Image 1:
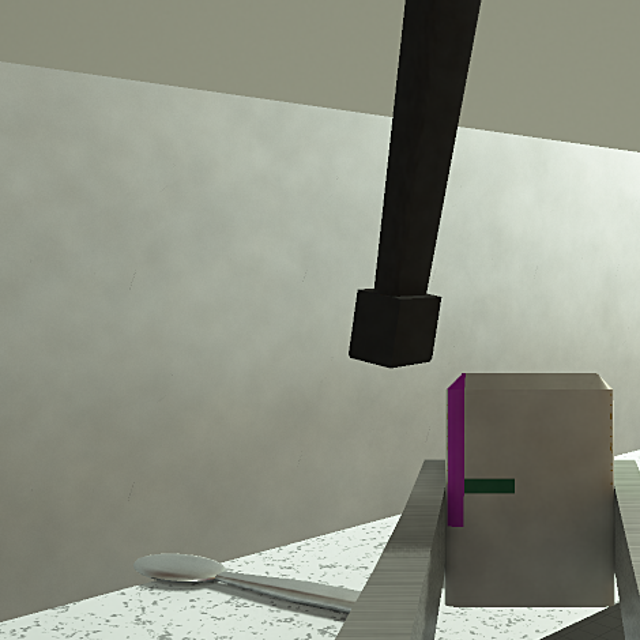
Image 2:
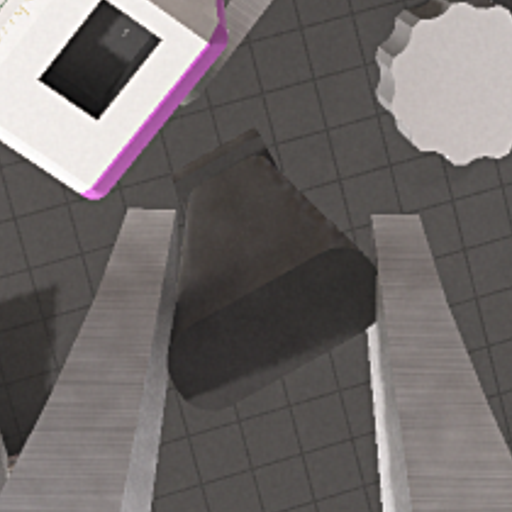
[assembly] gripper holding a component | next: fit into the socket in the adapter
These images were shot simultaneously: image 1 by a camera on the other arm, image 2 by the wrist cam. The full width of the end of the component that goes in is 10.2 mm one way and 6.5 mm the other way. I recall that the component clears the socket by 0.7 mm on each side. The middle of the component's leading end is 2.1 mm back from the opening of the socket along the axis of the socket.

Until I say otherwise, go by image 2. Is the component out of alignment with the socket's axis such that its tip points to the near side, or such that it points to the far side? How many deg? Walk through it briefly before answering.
If it were straight, the component would be seen about 24° from end-on
It's seen about 8° from end-on
Its back end leans 24 - 8 = 16° to the near side, so its tip points to the far side
Answer: 16° to the far side
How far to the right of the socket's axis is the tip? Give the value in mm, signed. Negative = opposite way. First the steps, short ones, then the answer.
Tip at (227, 175), socket at (100, 59)
Gap along the axis ≈ 2.1 mm
Pushed straight in, it lands at (227, 167)
Its miss has a component of 124.0 px right
Scale that way ≈ 9.31 px/mm
Offset = 124.0 / 9.31 = 13.3 mm
Answer: 13.3
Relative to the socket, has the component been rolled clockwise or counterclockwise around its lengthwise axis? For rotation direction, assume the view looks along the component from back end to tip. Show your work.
Across its tip, its midline runs from (188, 197) to (267, 153)
Matched to the socket, that would run from (200, 211) to (255, 139)
So it's rolled about 24° clockwise
Answer: Clockwise
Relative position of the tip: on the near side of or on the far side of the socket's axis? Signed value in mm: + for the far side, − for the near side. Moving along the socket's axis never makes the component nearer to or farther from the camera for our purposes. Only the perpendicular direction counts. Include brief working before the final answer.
Image 2: tip at (227, 175), socket at (100, 59)
Image 1: tip at (390, 359), socket at (531, 375)
Let g be the gap along the axis, d the offset away from image 2's camera, and s the offset to the right in image 2
s ≈ 13.3 mm
In image 2 it looks 11.6 mm out along the axis: 0.34 g + 0.94 d - 0.09 s = 11.6
In image 1 it looks 2.1 mm out along the axis: 1.0 g - 0.03 d + 0.02 s = 2.1
Solving: g = 2.2 mm, d = 12.8 mm
Answer: 12.8
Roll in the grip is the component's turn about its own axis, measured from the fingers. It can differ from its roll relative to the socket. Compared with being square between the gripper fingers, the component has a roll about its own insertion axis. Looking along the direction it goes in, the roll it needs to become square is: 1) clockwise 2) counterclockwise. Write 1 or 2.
1
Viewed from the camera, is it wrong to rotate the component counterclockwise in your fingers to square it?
Yes
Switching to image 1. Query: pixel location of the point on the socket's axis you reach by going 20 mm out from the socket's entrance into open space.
(531, 223)
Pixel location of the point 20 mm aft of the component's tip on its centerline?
(413, 208)
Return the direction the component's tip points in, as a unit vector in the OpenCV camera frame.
[-0.16, 0.98, 0.14]
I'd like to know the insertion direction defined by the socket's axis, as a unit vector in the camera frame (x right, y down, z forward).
[0.00, 1.00, -0.08]
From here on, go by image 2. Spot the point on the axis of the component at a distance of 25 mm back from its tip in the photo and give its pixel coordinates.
(239, 211)
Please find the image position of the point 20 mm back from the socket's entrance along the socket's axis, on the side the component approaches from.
(95, 130)
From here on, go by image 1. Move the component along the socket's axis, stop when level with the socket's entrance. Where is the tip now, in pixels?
(390, 376)
